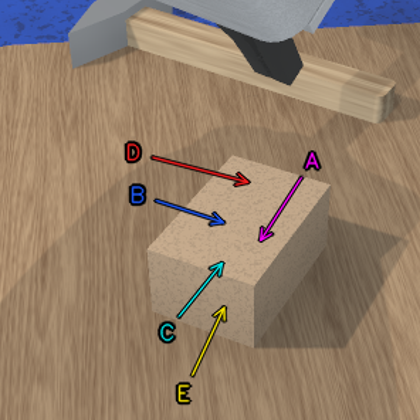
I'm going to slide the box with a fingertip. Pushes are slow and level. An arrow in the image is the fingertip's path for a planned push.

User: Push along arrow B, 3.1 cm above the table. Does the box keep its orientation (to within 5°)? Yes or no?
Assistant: Yes
